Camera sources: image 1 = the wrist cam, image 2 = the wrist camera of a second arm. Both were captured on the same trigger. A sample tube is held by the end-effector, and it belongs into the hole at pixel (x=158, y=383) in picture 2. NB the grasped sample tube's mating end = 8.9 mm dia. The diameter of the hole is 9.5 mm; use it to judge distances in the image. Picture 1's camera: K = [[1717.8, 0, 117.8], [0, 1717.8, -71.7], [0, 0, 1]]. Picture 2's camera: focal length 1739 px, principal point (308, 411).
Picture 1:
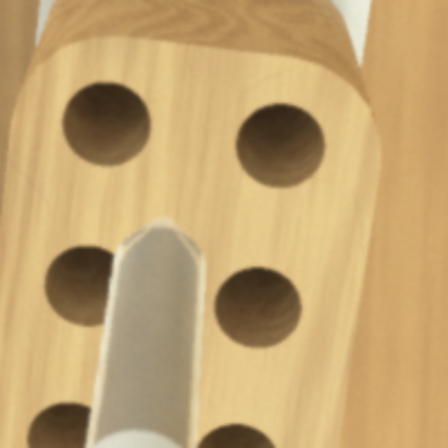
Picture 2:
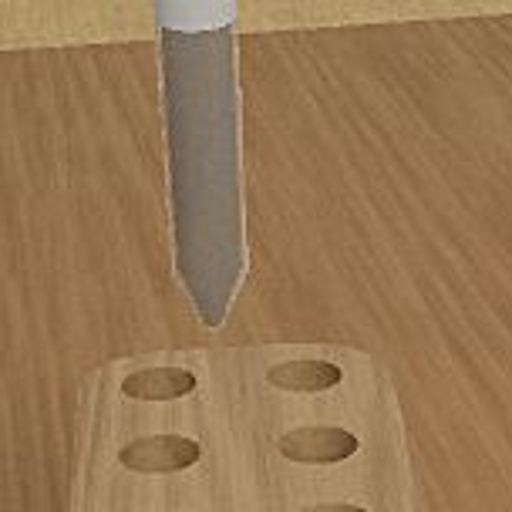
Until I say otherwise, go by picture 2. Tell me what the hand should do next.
Tilt the sample tube's rear end 8° to the far side, pivoting on its tip. Move the sample tube 7 mm left and 7 mm to the far side. Then slide it straight in.
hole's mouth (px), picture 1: (106, 124)
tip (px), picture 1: (163, 226)
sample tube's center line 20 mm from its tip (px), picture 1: (152, 337)
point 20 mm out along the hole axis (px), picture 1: (93, 191)
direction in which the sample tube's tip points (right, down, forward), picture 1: [0.08, -0.34, 0.94]
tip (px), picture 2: (213, 327)
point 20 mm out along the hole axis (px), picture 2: (148, 235)
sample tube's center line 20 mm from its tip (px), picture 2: (204, 179)
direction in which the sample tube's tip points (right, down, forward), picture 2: [0.02, 0.82, 0.58]
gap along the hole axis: 10 mm
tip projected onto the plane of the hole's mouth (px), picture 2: (217, 403)
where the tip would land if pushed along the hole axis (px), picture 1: (166, 189)

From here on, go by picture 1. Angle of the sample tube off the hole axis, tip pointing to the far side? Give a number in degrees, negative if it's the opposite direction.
-8
